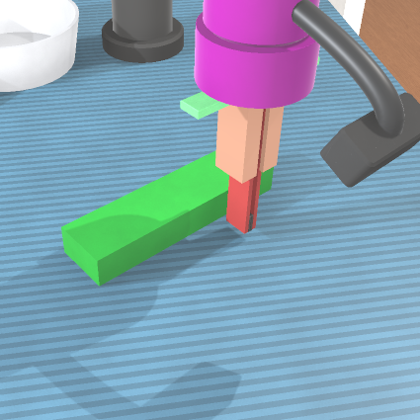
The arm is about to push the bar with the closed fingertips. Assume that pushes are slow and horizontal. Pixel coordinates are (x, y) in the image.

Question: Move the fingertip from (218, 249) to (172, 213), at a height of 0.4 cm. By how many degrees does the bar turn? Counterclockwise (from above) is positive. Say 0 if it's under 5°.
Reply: 0
